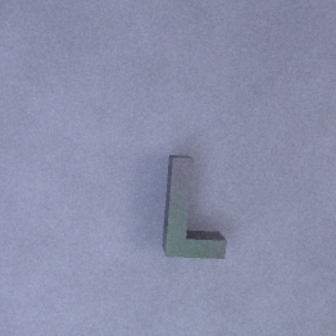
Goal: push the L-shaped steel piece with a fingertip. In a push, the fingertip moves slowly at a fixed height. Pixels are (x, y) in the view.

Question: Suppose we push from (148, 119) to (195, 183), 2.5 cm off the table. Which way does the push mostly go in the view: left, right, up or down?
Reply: down

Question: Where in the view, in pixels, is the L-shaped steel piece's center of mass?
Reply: (184, 217)

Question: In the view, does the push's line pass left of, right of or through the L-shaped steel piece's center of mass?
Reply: Right of it

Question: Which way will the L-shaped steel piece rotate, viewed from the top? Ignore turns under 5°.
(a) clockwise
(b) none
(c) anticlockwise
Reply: a
